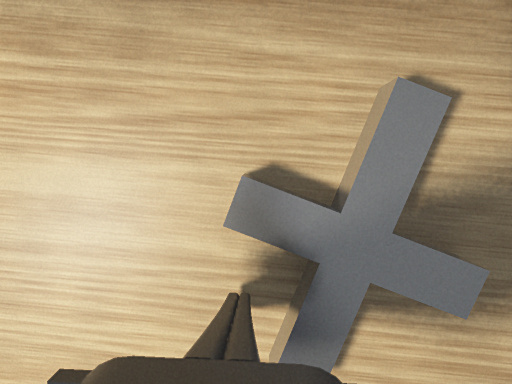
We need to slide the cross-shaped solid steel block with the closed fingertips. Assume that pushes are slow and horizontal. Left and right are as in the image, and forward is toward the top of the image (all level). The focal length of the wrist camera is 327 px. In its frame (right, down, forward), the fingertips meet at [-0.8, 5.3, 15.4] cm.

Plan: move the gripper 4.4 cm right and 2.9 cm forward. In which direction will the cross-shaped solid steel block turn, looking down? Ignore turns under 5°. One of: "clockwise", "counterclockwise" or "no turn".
no turn

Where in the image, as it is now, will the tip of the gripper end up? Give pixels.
[335, 245]

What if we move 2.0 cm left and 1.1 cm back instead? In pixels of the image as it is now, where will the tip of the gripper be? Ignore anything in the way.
[197, 324]
